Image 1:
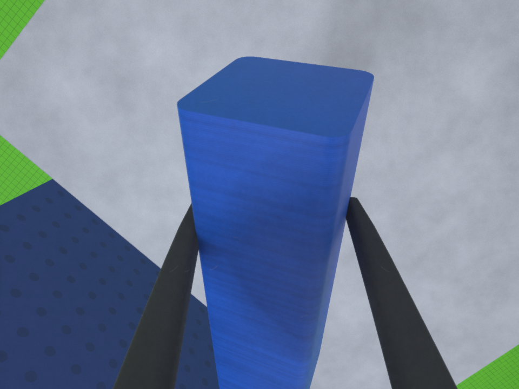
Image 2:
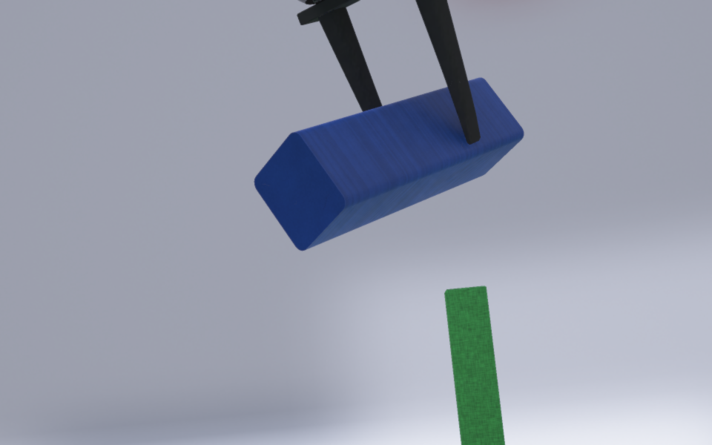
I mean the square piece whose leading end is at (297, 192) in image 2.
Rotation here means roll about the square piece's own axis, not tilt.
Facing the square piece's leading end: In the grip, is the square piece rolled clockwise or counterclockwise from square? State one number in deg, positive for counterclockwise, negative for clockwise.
22
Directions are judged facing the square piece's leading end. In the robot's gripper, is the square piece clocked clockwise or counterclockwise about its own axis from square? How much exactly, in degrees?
counterclockwise, 22 deg
